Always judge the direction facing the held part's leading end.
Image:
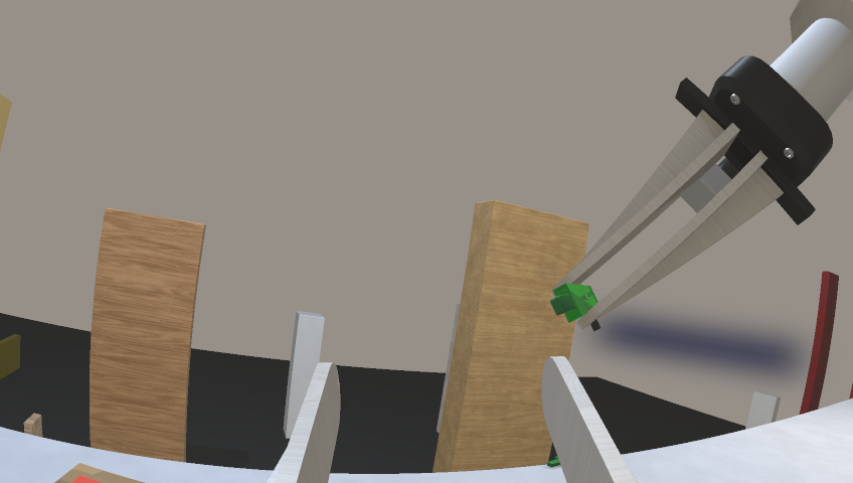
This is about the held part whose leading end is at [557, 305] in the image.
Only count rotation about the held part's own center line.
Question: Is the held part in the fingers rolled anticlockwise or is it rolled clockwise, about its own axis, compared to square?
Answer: Clockwise
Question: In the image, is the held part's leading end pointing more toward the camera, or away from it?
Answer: Toward
